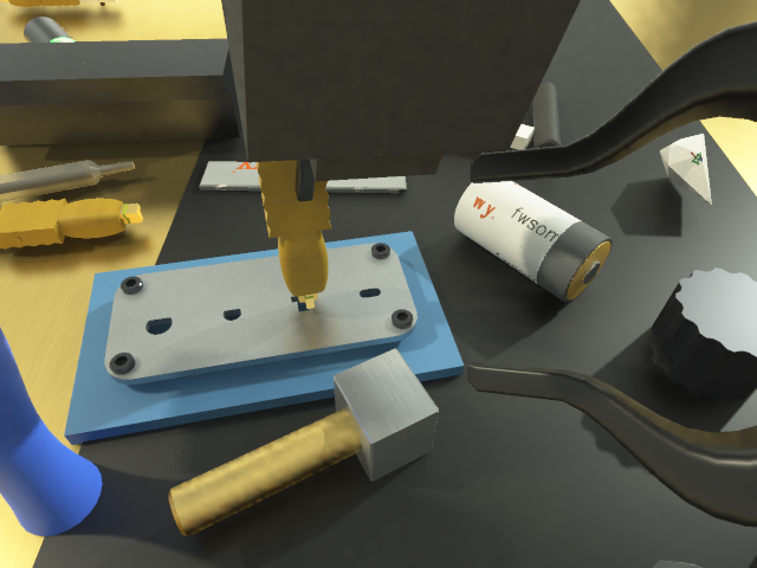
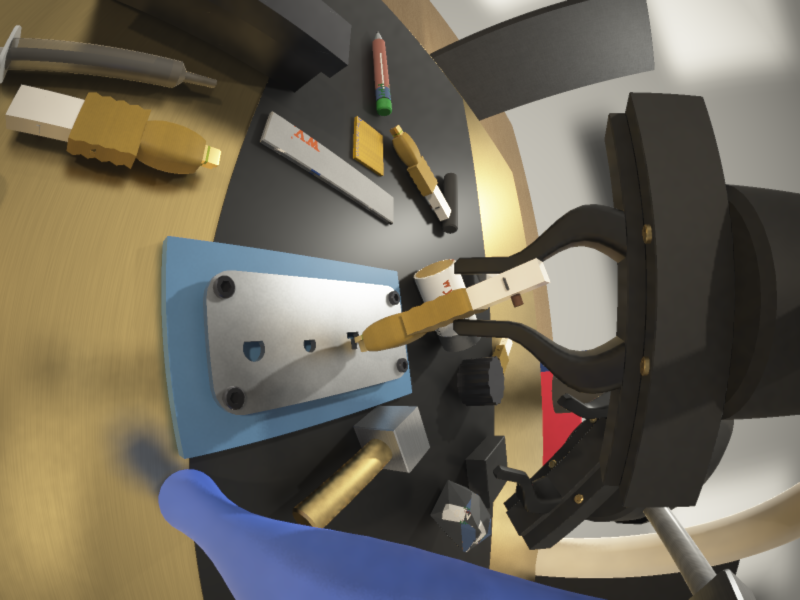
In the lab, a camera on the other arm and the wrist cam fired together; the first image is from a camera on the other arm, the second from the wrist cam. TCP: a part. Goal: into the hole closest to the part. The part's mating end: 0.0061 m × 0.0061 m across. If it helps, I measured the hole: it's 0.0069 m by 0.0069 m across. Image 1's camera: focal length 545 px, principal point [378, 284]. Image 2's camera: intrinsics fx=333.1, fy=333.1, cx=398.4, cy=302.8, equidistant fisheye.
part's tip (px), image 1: [309, 303]
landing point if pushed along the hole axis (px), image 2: [357, 345]
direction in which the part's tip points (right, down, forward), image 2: [-0.77, 0.35, 0.53]
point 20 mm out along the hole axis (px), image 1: [296, 258]

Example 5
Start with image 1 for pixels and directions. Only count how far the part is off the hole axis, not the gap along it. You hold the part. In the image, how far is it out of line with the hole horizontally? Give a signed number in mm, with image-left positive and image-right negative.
-2.2 mm

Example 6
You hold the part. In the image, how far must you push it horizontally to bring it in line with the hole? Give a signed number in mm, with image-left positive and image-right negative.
+2.2 mm
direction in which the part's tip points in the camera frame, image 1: [0.03, 0.80, 0.59]

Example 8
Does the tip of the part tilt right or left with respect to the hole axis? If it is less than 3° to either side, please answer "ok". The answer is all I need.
ok
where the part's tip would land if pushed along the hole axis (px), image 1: [309, 306]
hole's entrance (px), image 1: [302, 303]
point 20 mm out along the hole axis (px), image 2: [394, 335]

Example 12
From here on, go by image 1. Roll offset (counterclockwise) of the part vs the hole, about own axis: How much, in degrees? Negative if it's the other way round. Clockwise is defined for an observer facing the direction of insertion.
2

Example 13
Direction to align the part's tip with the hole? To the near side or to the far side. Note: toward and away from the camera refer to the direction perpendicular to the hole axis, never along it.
far side

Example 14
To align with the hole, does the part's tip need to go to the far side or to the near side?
far side

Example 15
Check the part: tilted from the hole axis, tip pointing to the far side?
no

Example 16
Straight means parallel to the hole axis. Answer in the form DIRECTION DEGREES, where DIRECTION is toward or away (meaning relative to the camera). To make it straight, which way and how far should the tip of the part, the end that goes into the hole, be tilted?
away 11
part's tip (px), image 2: [360, 344]
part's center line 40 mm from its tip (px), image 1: [294, 188]
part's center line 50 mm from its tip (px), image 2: [474, 299]
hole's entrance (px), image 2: [353, 340]
